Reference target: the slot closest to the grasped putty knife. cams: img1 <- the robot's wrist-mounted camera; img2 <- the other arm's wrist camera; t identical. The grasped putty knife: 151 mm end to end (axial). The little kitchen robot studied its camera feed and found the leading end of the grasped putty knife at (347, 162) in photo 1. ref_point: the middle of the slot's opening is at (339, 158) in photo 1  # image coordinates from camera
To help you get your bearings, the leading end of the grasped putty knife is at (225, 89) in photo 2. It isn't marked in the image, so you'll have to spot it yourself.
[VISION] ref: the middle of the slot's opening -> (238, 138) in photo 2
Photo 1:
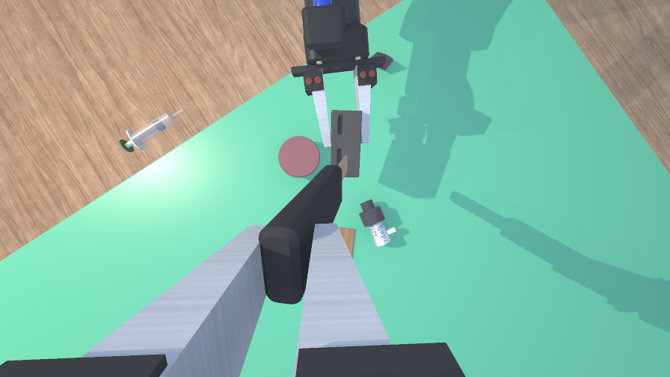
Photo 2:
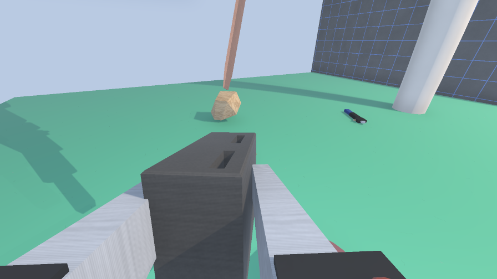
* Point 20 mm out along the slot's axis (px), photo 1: (340, 161)
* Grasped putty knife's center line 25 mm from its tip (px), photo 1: (343, 168)
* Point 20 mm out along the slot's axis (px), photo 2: (237, 96)
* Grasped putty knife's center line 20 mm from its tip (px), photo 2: (233, 43)
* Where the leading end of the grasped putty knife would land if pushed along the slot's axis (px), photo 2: (227, 138)
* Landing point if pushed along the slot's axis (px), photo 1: (345, 158)
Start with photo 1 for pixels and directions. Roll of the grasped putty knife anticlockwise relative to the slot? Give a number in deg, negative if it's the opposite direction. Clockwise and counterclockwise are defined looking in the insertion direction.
2
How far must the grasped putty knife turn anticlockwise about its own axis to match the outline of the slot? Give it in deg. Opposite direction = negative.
-2
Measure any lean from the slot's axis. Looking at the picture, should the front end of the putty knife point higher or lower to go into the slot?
lower
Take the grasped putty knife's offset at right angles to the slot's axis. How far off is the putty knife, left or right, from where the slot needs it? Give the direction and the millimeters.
6 mm right
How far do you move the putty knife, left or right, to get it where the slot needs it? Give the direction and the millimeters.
6 mm left
